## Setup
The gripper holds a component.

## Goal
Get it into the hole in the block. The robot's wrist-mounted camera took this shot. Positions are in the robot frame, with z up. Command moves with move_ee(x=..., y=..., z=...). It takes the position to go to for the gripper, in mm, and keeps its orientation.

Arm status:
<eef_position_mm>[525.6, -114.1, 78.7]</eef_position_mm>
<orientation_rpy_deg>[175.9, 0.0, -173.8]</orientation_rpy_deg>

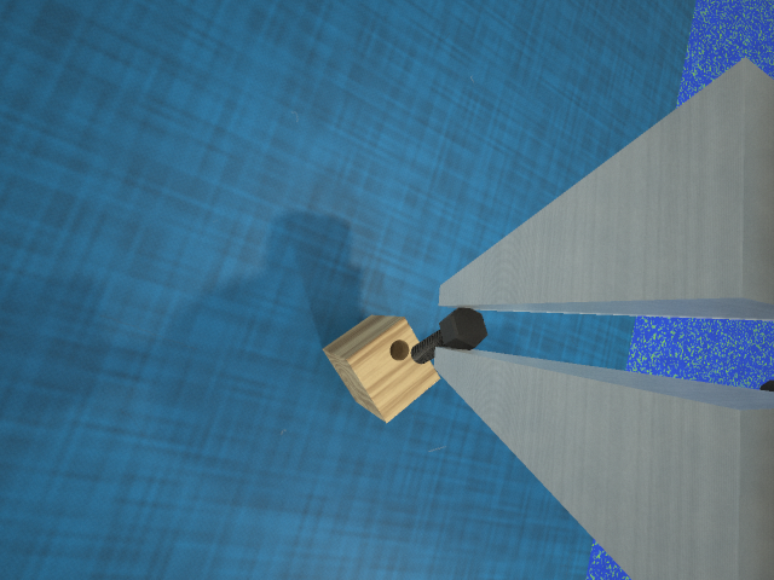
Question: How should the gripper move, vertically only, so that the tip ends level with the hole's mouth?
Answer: move_ee(x=525.6, y=-114.1, z=63.8)
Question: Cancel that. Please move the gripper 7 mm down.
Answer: move_ee(x=525.6, y=-114.1, z=71.7)
